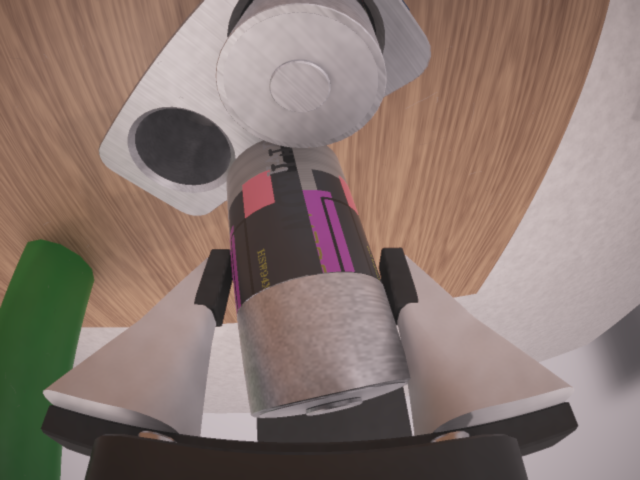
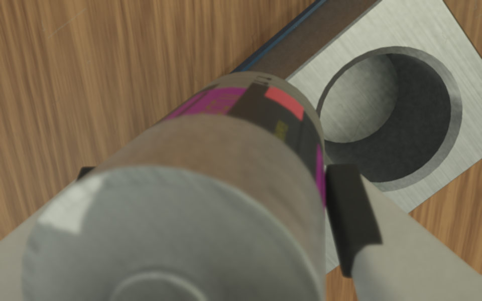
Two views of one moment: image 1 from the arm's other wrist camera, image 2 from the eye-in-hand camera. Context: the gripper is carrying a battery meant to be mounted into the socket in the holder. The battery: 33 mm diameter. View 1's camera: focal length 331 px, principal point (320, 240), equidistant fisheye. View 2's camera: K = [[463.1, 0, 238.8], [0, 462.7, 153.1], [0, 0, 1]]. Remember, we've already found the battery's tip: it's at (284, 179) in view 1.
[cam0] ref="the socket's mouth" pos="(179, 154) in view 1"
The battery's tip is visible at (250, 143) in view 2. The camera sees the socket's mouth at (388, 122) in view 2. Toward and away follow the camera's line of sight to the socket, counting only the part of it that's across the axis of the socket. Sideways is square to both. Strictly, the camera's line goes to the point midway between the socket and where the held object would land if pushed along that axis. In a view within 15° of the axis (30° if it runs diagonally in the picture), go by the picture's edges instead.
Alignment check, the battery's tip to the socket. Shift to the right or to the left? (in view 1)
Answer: Left

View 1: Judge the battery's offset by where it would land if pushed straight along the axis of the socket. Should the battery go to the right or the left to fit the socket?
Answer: It should go to the left.

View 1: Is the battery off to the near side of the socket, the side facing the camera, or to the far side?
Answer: near

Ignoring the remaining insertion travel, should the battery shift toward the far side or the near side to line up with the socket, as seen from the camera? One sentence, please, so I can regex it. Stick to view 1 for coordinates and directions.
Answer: It should shift toward the far side.

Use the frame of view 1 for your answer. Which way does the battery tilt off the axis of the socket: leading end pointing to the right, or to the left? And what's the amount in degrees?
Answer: Left, 12°

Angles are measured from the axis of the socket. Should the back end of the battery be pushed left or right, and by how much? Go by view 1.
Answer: Left, 12°
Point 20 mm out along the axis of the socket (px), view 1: (161, 200)
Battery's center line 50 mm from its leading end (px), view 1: (321, 353)
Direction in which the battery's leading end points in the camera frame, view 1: [-0.21, -0.82, 0.54]
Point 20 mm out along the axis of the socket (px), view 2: (421, 146)
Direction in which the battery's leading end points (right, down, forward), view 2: [0.17, -0.31, 0.93]
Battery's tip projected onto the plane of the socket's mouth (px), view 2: (246, 127)
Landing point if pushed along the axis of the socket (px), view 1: (287, 149)

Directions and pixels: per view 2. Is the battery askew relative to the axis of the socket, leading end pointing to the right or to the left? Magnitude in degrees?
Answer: Right, 13°
